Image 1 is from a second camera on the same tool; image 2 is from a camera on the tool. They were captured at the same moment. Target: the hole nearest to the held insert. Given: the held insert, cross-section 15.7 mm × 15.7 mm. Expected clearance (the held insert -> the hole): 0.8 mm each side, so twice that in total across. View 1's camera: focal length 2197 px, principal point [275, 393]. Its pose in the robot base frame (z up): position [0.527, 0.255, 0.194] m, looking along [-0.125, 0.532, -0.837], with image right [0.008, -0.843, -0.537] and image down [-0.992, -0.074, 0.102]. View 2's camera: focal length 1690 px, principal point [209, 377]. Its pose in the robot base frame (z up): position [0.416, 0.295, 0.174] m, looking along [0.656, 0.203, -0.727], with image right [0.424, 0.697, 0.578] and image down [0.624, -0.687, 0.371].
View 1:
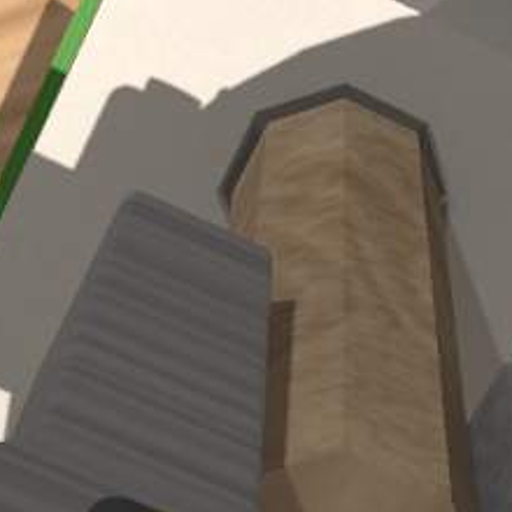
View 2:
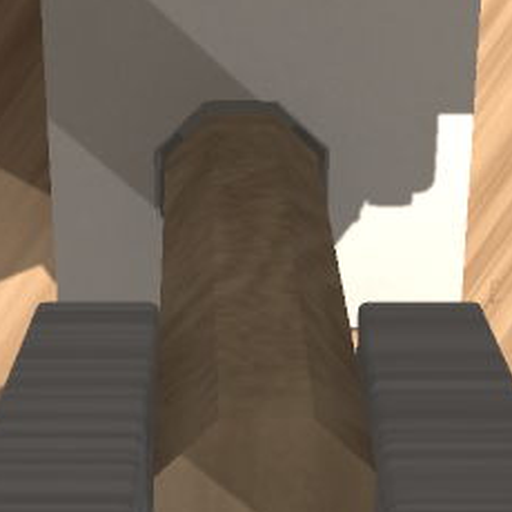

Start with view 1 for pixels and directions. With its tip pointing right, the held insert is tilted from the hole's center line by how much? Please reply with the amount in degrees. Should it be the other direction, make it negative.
-0.2

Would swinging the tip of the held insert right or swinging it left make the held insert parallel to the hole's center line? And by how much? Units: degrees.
right, 0.2°

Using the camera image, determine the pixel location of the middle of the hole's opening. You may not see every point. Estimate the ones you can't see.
[336, 199]

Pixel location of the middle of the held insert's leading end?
[337, 199]

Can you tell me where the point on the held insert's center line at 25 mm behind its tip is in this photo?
[335, 314]

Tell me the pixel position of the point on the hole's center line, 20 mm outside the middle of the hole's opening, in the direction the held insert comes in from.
[333, 289]

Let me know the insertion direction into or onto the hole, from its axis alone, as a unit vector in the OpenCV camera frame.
[0.03, -0.41, 0.91]

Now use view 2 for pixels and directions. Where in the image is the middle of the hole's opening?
[241, 184]

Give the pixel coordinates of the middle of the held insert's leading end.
[241, 186]

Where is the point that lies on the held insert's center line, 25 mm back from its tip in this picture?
[248, 284]

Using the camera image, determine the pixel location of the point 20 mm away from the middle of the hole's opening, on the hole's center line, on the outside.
[248, 260]

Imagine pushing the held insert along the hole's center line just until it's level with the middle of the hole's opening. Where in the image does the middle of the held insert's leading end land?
[241, 185]

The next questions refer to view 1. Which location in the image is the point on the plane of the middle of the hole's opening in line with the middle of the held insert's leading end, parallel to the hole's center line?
[337, 198]
